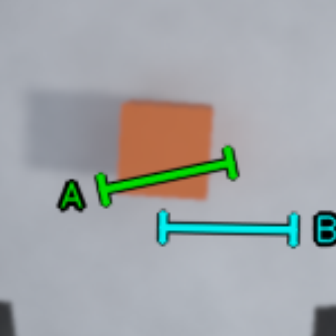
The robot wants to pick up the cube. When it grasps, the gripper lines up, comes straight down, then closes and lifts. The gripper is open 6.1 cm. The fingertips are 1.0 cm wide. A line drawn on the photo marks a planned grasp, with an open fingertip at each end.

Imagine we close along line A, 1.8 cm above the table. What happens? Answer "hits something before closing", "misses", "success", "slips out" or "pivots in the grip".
success
